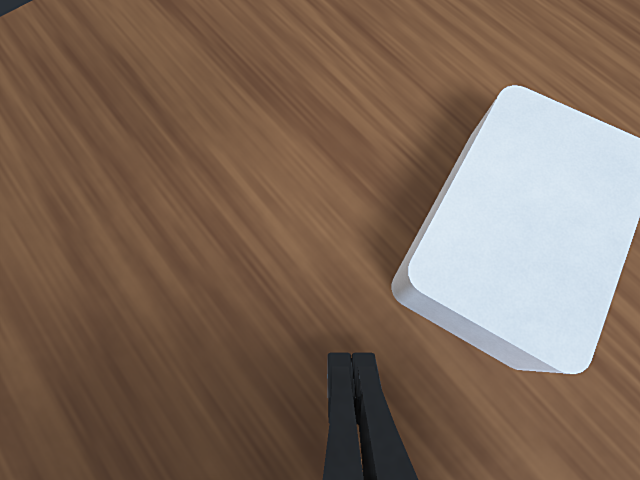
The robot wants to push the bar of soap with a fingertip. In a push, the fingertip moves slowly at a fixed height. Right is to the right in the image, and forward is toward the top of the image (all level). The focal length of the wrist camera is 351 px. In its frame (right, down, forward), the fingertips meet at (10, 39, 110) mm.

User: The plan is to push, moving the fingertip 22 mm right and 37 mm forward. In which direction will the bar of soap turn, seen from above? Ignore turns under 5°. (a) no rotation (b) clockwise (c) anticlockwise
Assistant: b
